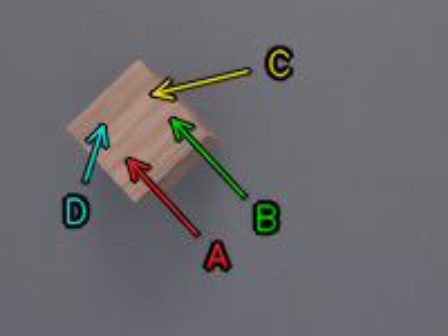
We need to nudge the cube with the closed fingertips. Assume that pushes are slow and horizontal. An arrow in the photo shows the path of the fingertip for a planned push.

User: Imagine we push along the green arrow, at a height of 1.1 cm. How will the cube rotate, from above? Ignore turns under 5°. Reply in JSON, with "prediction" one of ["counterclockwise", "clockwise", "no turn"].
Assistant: {"prediction": "counterclockwise"}
